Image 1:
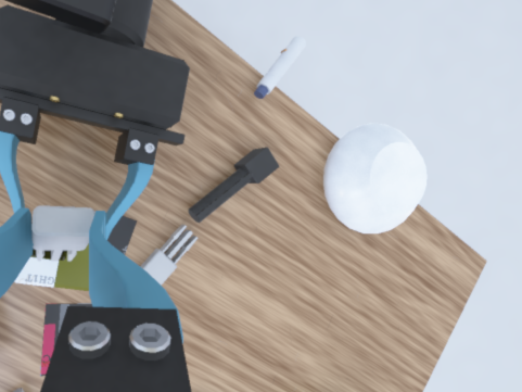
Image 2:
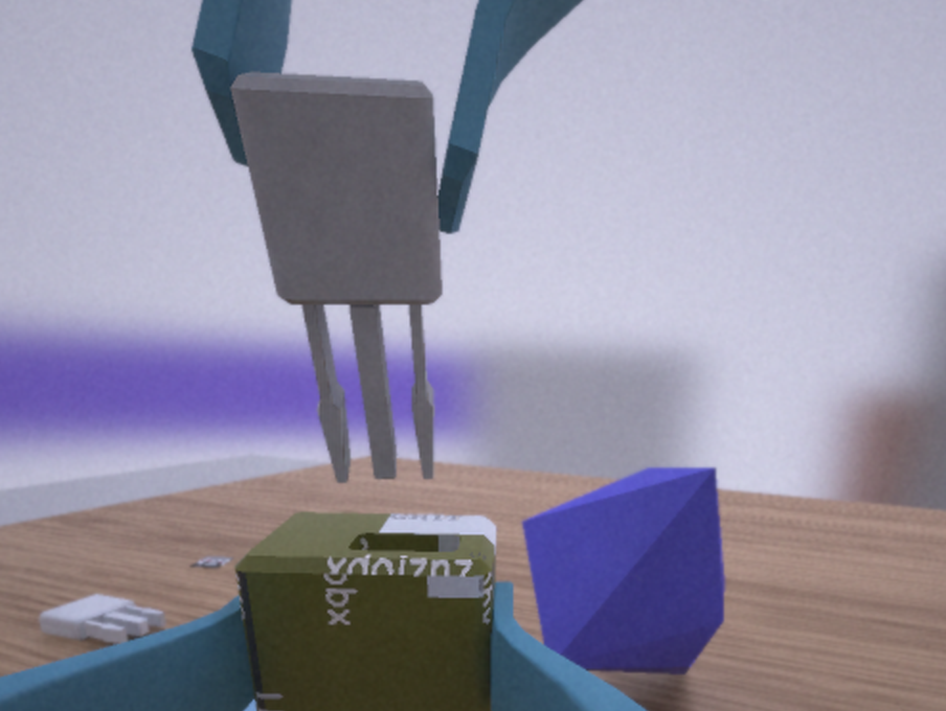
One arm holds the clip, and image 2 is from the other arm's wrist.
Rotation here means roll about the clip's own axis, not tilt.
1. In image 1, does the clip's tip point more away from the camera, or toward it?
away
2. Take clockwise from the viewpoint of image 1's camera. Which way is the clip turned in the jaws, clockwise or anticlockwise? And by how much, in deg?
5° anticlockwise
